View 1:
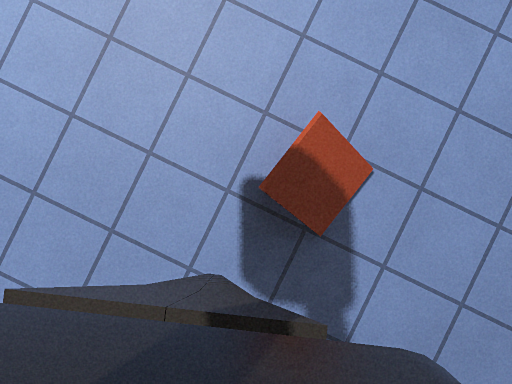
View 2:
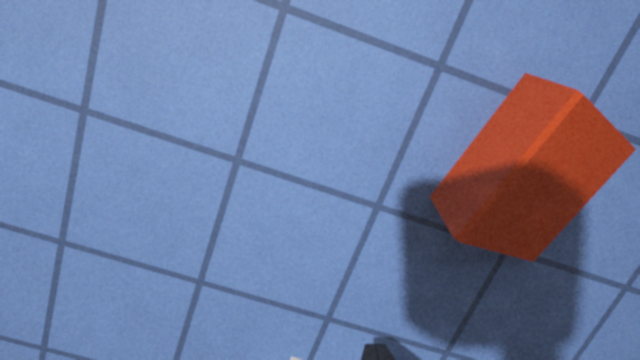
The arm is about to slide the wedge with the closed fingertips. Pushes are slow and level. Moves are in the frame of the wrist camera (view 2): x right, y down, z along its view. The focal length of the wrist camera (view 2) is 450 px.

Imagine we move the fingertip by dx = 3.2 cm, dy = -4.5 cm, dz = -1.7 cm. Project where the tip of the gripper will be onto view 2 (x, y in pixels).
[499, 214]

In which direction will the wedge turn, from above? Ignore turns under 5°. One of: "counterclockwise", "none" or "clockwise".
none
